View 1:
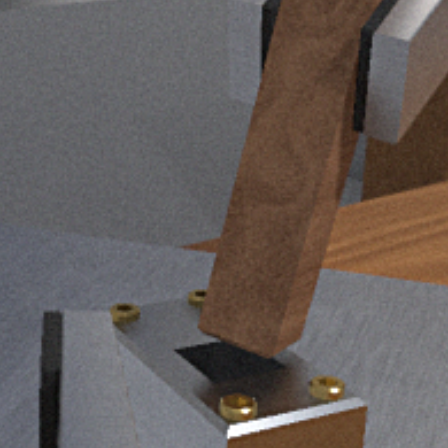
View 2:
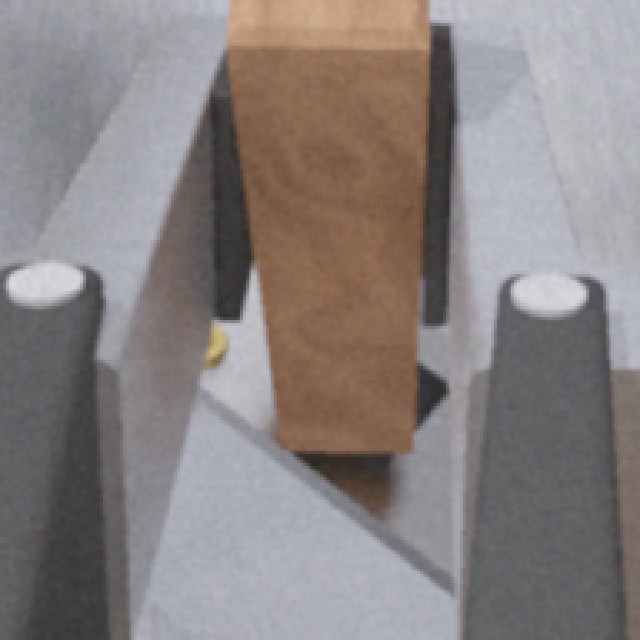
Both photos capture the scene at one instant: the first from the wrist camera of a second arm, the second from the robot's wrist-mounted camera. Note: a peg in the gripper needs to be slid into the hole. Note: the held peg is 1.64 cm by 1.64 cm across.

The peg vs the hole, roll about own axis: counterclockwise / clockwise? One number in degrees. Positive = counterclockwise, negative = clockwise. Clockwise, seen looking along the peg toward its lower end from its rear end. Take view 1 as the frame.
36
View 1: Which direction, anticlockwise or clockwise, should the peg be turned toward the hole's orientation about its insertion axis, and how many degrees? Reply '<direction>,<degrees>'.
clockwise,36
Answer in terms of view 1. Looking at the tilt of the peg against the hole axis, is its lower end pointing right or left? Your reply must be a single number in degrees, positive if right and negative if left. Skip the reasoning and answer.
-11
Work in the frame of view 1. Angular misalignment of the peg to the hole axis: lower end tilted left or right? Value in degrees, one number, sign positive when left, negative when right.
11
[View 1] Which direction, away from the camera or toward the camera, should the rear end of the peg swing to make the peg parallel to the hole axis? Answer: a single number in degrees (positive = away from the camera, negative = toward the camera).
-6
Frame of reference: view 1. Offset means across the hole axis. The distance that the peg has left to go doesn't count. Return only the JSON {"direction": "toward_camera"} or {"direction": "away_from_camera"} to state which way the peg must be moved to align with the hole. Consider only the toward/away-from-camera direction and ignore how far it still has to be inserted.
{"direction": "toward_camera"}
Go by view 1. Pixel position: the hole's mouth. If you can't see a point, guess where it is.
(229, 358)
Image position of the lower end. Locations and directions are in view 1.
(248, 338)
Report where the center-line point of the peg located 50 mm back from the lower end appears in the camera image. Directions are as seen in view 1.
(314, 95)
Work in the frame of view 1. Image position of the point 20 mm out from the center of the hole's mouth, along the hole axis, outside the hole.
(233, 266)
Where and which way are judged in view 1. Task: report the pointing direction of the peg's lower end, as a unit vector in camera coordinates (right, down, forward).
[-0.20, 0.93, 0.31]
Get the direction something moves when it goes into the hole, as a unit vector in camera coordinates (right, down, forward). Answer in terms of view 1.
[0.01, 0.93, 0.38]
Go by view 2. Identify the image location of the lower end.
(350, 393)
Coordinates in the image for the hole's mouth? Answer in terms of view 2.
(367, 391)
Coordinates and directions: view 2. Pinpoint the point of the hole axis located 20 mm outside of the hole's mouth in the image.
(390, 299)
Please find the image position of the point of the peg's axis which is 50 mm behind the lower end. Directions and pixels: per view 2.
(341, 190)
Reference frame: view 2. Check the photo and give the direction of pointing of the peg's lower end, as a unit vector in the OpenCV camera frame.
[-0.02, 0.62, 0.79]
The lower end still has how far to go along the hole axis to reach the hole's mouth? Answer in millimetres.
3.9 mm
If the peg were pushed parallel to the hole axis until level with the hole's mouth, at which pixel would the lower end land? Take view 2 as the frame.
(346, 410)
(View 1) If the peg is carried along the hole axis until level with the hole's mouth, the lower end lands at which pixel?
(247, 355)
